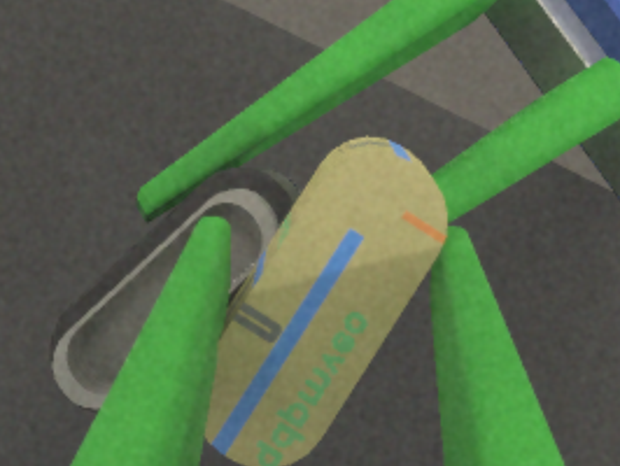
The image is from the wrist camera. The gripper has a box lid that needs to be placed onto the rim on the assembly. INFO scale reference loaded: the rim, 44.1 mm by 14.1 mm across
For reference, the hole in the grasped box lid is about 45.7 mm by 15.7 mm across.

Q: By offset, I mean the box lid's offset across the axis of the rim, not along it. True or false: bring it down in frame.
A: True
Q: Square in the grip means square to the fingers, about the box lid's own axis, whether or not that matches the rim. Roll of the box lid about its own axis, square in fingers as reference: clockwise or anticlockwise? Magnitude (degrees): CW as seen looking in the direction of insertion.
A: 31 degrees clockwise
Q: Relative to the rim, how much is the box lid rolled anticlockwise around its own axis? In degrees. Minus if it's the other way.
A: 14
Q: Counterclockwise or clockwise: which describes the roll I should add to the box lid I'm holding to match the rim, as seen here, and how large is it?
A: Clockwise, 14°.
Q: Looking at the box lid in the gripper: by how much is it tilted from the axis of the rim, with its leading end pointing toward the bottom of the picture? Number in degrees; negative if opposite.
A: -11
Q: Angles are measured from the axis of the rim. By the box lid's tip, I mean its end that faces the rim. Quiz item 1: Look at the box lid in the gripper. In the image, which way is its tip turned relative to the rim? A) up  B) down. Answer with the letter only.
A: A
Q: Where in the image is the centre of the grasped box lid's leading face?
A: (320, 277)
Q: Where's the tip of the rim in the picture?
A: (166, 296)
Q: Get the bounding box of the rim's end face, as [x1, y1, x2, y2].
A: [53, 191, 274, 407]
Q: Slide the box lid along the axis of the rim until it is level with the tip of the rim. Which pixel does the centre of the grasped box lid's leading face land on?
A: (320, 273)
